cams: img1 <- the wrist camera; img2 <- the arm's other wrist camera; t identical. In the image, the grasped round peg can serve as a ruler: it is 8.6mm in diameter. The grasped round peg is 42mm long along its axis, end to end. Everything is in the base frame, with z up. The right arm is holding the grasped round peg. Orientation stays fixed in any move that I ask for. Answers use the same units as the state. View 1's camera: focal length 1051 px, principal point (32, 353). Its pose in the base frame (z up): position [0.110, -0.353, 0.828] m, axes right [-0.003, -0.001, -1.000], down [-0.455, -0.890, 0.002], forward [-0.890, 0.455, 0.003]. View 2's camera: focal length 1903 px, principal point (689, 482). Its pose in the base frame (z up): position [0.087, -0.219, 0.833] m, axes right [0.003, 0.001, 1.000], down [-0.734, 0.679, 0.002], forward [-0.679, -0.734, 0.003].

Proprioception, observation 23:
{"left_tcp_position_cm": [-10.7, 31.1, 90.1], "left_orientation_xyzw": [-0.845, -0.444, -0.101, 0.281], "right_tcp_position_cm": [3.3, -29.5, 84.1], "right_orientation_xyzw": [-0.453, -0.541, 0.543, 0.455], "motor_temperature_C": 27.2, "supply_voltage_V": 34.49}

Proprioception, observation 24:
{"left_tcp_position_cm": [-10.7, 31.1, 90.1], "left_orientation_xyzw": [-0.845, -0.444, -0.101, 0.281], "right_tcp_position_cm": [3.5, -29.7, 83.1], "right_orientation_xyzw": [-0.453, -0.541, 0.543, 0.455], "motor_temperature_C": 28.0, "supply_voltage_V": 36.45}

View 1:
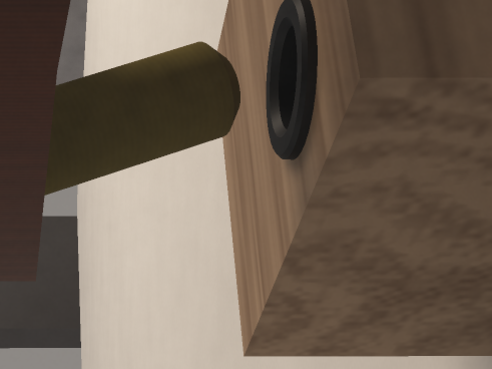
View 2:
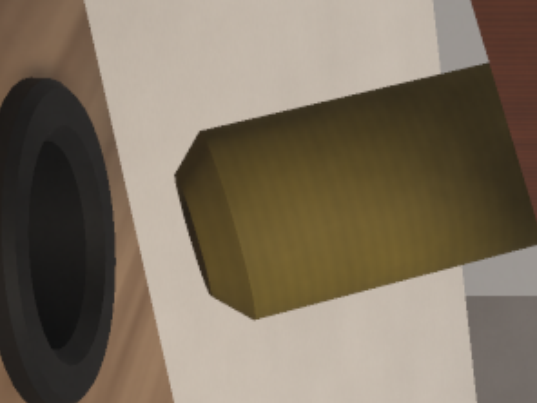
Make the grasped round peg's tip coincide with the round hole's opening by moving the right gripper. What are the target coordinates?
[3.5, -29.6, 82.6]
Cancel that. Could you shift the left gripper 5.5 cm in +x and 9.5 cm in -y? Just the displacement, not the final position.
[5.5, -9.5, 0.0]
